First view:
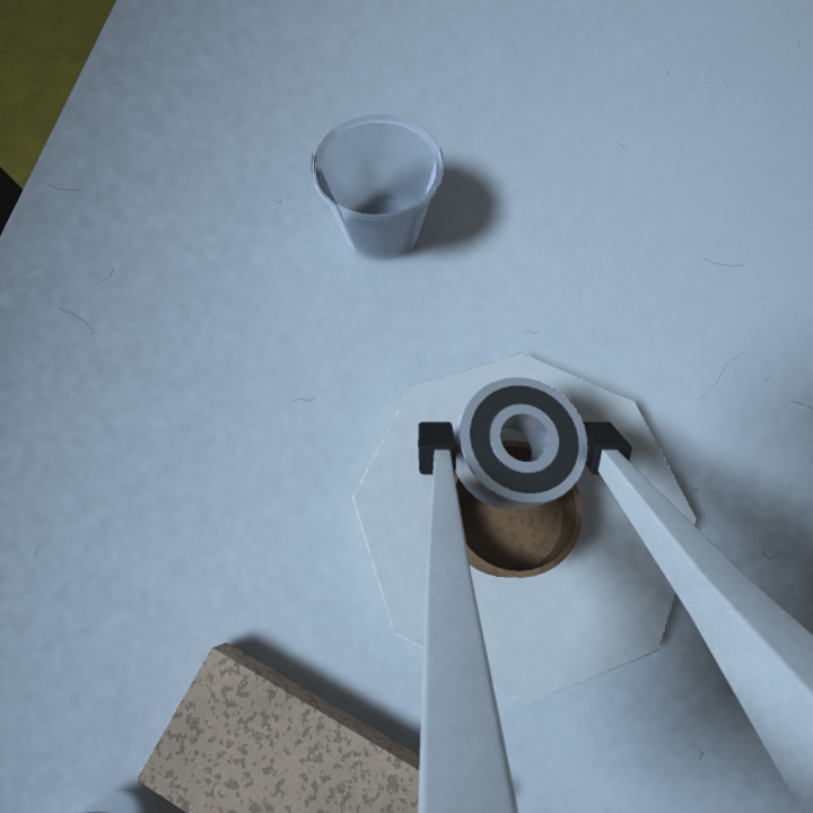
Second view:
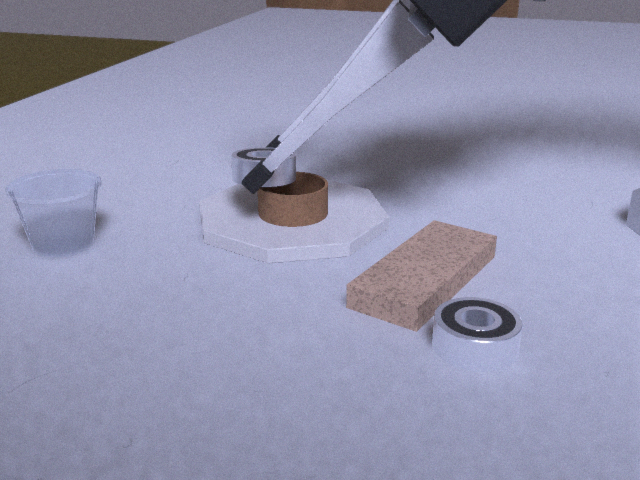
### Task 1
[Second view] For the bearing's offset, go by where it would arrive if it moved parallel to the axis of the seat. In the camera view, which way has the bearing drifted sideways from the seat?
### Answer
To the left
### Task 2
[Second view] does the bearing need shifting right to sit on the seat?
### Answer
yes
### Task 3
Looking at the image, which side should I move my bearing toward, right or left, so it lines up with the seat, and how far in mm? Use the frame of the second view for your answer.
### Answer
Right, 15.1 mm
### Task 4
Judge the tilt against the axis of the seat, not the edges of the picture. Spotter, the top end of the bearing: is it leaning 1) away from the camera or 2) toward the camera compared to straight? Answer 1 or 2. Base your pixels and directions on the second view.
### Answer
1
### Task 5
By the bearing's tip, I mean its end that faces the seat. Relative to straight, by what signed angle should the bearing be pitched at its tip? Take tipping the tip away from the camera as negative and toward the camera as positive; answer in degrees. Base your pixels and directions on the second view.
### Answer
-6°
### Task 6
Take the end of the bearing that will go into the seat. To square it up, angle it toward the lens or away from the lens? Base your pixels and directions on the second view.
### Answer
Away from the lens
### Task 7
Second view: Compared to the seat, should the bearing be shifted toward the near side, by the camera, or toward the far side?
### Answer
Toward the near side, 2.2 mm.
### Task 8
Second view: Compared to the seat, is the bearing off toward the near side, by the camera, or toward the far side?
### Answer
Toward the far side, 2.2 mm.
